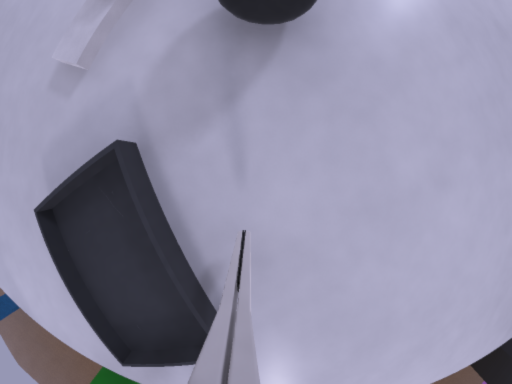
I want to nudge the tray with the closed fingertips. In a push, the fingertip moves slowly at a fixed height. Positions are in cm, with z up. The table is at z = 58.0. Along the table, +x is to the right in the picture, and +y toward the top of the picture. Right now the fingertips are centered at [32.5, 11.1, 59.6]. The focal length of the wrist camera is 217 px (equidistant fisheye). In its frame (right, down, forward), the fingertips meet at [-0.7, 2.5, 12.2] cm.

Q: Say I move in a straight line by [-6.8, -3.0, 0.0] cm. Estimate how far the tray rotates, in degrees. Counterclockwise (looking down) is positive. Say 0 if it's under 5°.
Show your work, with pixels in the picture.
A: The push goes from [244, 235] to [146, 272].
In the picture, it goes mostly left.
The center of mass is at [120, 277]. Projected to the push's height, it's at [113, 282].
The push's line passes through the center of mass.
Pushing left, through the center of mass, slides it with almost no turn.
Answer: 0
